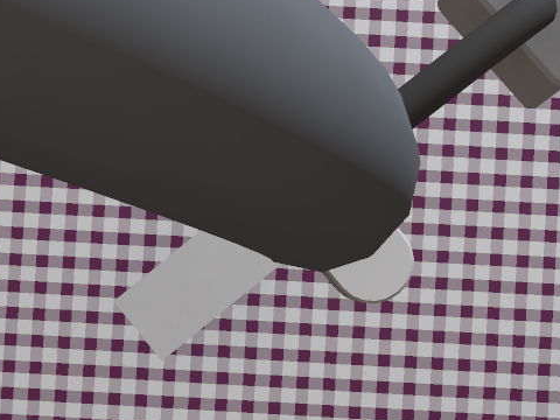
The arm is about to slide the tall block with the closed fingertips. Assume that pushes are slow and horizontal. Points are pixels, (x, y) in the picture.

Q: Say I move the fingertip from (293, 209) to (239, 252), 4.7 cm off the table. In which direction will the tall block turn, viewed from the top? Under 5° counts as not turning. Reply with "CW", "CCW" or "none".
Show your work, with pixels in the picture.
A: In the picture, it goes mostly left.
The center of mass is at (199, 282).
The push's line passes through the center of mass.
Pushing left, through the center of mass, slides it with almost no turn.
Answer: none
